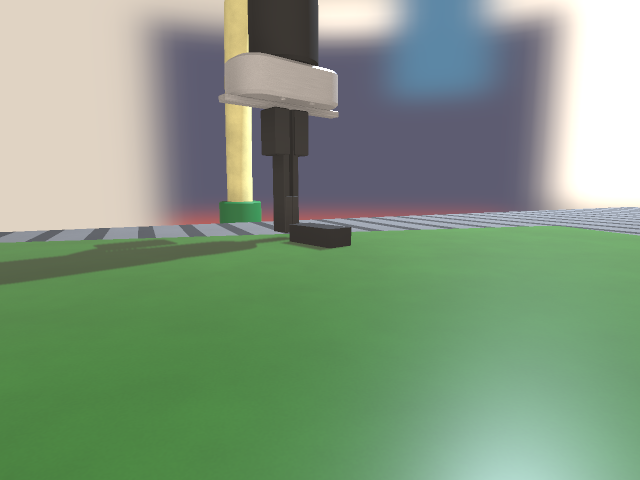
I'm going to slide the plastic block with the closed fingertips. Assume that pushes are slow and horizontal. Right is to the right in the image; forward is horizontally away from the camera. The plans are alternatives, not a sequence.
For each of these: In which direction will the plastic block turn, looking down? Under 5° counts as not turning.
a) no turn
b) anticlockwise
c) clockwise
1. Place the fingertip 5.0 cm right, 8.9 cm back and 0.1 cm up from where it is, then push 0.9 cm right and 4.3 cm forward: b
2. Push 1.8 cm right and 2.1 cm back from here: a
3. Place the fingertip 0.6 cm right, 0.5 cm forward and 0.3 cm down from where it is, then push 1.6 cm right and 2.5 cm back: a
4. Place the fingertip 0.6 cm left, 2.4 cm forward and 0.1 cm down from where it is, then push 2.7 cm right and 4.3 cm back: a
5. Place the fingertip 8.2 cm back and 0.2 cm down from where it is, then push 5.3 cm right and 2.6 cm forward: b
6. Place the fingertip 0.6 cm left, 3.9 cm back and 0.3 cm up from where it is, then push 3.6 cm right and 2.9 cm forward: c
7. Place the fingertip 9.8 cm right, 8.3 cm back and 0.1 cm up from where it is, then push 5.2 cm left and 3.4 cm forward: a
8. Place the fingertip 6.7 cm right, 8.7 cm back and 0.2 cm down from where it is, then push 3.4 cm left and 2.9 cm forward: c
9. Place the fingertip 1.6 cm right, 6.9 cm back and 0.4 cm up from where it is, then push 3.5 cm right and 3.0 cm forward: b
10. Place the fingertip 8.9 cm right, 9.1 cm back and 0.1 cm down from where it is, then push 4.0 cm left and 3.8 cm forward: a
